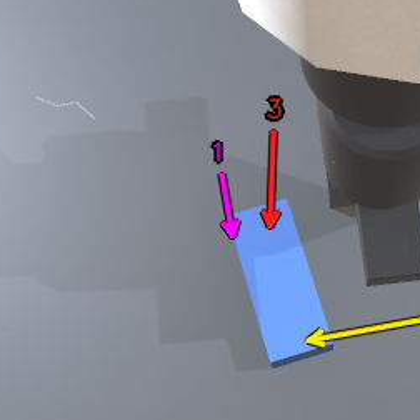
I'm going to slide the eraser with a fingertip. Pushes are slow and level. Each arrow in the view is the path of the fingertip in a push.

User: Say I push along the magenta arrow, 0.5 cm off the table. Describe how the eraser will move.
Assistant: It slides, and turns counterclockwise by about 5° (seen from above).
